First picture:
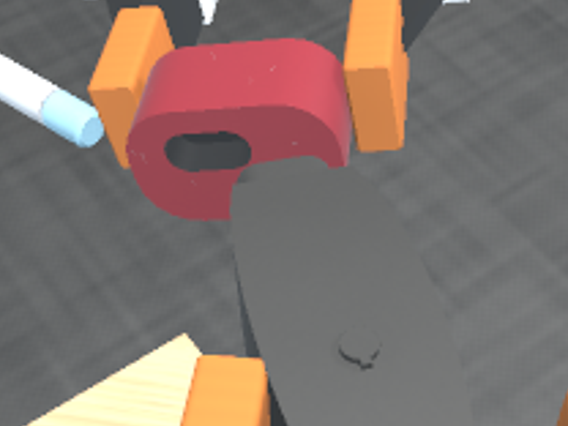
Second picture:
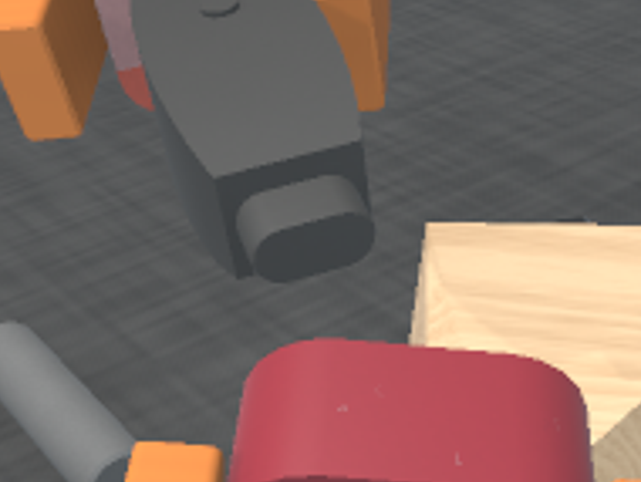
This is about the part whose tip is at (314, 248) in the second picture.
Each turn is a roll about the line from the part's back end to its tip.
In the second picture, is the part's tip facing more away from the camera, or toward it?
Toward
